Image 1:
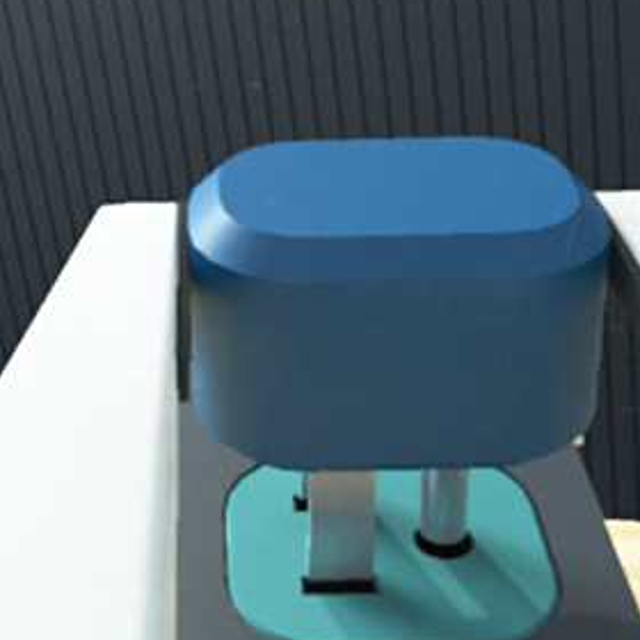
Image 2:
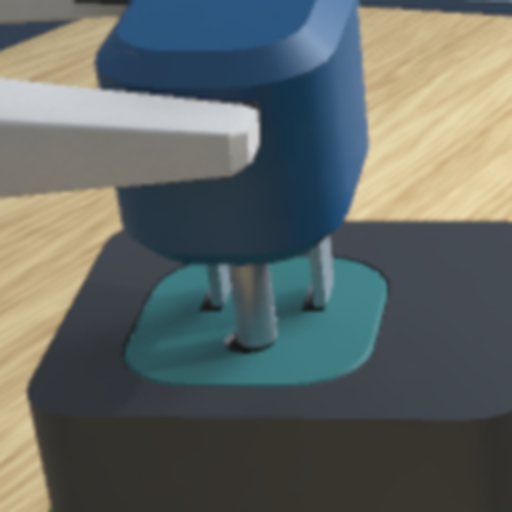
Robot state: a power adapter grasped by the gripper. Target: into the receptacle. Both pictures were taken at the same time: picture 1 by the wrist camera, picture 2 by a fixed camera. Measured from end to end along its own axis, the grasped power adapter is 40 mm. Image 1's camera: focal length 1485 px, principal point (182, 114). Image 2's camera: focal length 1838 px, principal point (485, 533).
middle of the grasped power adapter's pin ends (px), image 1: (384, 533)
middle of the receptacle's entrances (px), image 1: (385, 541)
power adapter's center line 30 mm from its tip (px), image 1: (392, 275)
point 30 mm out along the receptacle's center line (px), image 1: (393, 282)
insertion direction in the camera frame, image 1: [0.03, 0.92, 0.39]
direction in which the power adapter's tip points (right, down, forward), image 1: [0.03, 0.92, 0.39]
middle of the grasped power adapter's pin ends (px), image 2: (266, 316)
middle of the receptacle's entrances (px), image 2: (258, 317)
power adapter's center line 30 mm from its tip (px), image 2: (237, 80)
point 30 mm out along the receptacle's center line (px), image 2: (229, 81)
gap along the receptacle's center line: 0.0 cm
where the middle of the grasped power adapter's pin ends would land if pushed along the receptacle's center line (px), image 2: (266, 317)
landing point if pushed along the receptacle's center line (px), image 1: (384, 534)

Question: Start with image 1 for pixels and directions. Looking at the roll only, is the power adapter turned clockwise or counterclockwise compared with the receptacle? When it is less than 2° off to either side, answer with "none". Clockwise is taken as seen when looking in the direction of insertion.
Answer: none

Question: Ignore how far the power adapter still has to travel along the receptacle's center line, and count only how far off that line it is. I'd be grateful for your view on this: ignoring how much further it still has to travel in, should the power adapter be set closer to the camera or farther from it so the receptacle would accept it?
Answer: closer

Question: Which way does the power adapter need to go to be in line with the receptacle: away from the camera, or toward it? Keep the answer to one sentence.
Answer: It needs to go toward the camera.
